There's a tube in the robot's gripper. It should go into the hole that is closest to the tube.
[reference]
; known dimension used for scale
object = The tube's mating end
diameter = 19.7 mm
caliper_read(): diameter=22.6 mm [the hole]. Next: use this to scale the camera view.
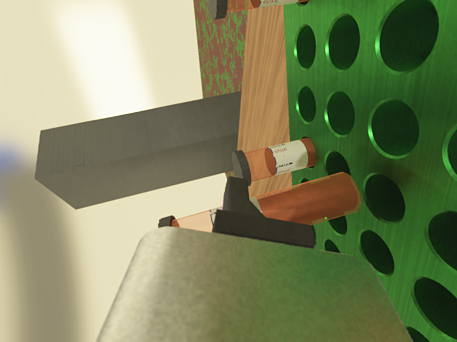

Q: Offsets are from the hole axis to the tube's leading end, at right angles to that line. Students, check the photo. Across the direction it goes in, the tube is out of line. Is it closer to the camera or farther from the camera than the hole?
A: Farther
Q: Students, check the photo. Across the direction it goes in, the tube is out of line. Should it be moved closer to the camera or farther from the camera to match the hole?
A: Closer
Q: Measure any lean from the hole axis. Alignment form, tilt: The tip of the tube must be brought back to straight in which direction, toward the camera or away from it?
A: The tip must be brought back 7° away from the camera.
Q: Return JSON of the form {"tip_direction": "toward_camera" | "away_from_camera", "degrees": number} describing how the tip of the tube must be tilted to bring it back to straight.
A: {"tip_direction": "away_from_camera", "degrees": 7}
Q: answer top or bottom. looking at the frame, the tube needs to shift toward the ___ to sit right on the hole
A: bottom
